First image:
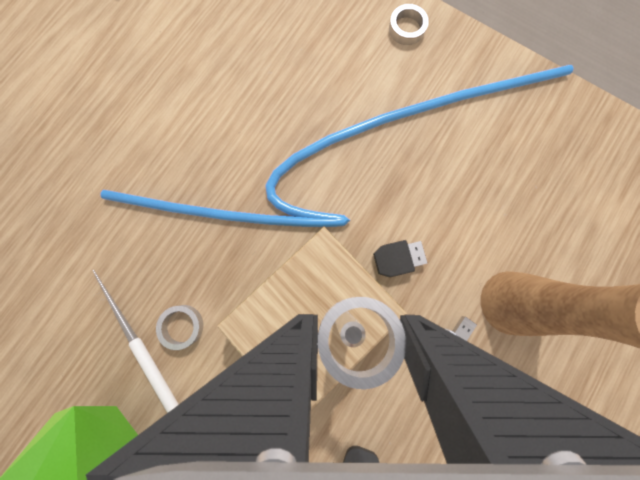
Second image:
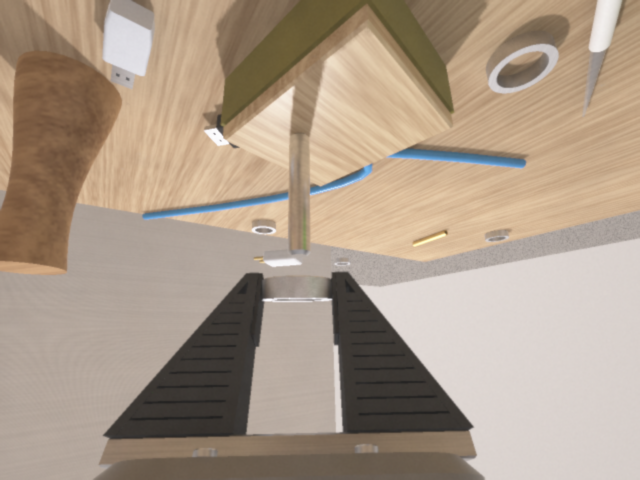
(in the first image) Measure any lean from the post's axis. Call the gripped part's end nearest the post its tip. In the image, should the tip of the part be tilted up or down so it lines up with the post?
up

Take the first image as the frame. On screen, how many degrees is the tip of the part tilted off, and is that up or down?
3°, down
